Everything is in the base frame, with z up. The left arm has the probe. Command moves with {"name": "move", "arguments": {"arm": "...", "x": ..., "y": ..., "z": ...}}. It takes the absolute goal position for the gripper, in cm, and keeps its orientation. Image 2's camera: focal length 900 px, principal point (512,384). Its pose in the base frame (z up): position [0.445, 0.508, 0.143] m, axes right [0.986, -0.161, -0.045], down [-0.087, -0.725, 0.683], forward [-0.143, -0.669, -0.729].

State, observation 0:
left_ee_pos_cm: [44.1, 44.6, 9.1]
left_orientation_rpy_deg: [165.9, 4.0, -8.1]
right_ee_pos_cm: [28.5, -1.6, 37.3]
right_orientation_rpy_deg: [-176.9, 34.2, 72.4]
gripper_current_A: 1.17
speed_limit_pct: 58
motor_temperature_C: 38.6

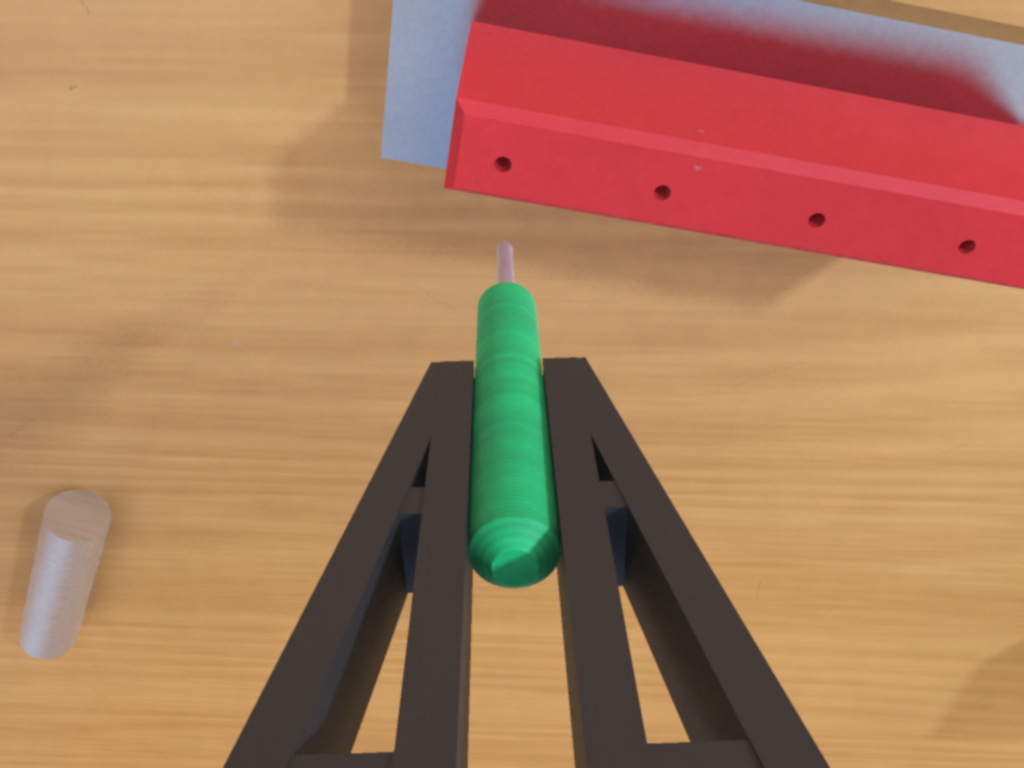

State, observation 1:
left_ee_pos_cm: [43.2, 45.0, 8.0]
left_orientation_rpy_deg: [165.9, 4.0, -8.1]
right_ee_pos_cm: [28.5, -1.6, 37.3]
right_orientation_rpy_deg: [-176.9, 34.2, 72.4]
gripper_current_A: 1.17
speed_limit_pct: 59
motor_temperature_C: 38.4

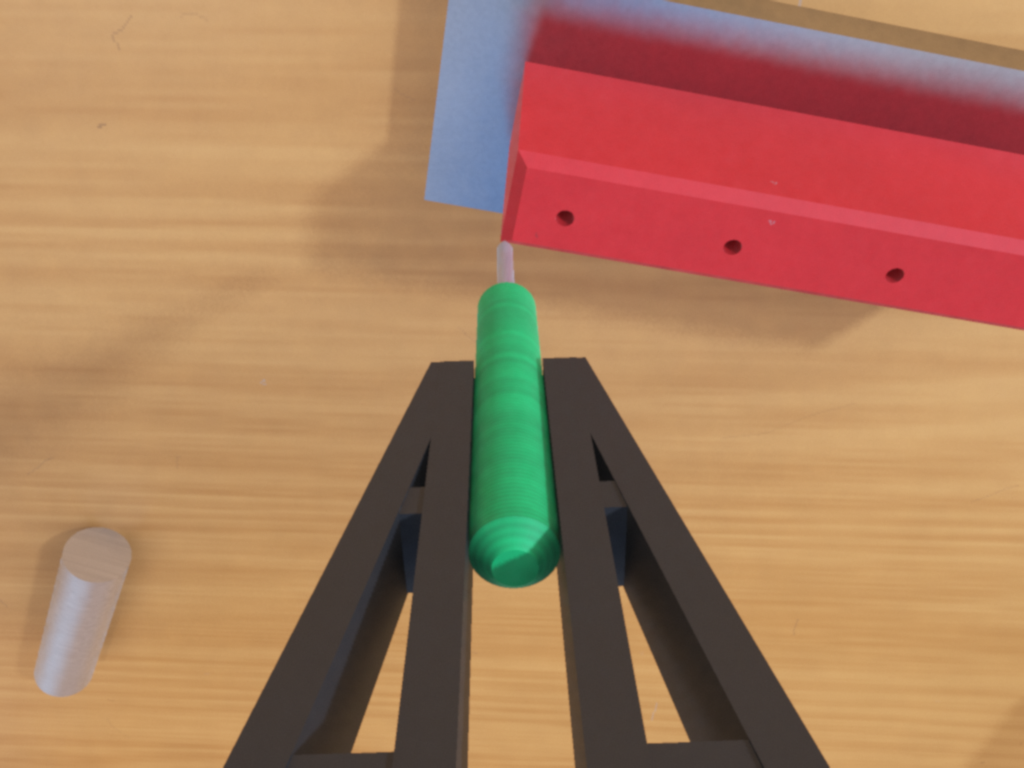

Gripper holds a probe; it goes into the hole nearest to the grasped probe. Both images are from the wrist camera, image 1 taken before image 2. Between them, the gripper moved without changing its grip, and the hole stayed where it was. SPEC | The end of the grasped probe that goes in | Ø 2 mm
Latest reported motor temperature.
38.4 C
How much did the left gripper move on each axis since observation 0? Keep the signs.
[-0.9, 0.4, -1.1]
